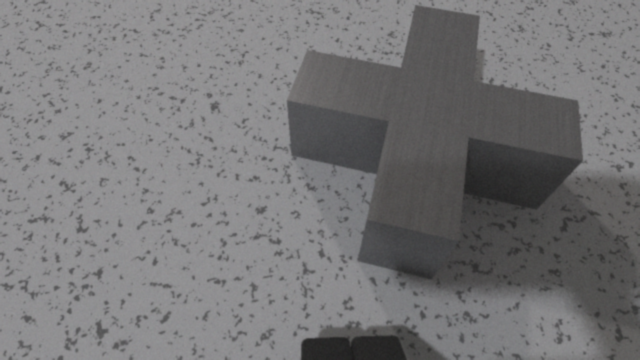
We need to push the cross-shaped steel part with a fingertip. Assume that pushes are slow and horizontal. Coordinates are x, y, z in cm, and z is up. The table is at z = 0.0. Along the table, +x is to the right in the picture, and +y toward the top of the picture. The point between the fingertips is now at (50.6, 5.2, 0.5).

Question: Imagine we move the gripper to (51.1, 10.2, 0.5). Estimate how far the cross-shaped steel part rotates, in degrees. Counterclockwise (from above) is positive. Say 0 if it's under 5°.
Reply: -8
